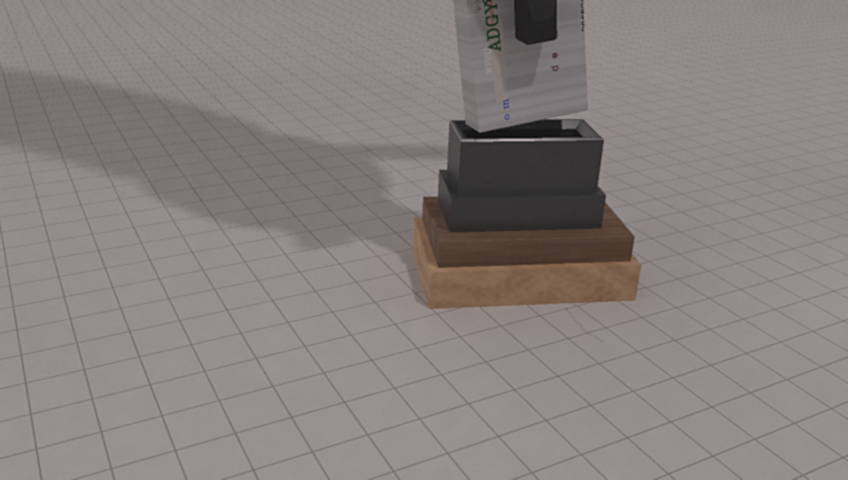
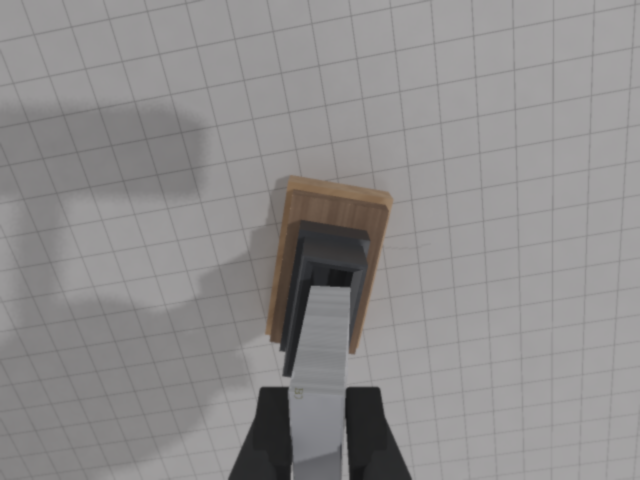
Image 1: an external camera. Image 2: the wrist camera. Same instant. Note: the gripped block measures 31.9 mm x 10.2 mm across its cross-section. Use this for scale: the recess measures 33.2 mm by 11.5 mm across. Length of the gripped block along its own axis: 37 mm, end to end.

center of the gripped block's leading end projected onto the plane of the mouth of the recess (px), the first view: (525, 131)
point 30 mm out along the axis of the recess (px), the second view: (323, 396)
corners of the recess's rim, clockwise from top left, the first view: (462, 122), (576, 121), (589, 134), (470, 136)
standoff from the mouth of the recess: 3.9 mm
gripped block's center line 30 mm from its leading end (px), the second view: (319, 425)
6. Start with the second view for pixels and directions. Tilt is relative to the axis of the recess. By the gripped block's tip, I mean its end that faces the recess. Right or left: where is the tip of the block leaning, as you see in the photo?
right
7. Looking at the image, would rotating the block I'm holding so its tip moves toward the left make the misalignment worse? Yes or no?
No
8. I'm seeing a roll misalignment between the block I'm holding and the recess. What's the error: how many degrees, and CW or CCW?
10° CCW
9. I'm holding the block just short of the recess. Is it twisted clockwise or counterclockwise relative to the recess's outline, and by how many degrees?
Counterclockwise, 10 degrees.
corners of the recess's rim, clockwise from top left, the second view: (312, 268), (354, 275), (332, 375), (294, 369)
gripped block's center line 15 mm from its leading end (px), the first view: (522, 62)
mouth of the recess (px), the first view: (525, 128)
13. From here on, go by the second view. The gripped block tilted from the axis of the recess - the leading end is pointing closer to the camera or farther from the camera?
closer
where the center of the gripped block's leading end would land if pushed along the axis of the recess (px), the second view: (330, 327)
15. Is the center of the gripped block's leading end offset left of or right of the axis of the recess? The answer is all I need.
right
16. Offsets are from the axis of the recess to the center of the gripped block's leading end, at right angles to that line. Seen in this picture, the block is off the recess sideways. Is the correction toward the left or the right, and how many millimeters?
Toward the left, 2.0 mm
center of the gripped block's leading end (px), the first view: (526, 117)
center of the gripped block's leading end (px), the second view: (330, 334)
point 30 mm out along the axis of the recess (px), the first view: (535, 18)
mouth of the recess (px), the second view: (322, 324)
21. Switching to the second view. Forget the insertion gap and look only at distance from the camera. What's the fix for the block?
Move it toward the camera.
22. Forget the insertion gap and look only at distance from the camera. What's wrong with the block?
Too far from the camera.
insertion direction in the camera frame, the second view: [0.00, -0.33, 0.94]
